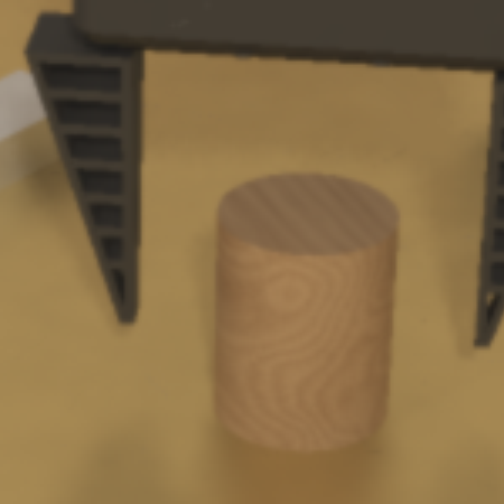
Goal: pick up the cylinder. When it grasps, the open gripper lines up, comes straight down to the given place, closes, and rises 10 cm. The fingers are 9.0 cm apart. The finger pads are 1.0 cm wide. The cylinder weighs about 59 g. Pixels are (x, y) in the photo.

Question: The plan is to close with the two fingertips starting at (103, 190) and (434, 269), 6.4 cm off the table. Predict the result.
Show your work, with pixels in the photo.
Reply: Way in: clear.
Between the pads: nothing. They close 0.7 cm short of it.
Answer: The fingers miss it, and close on air.
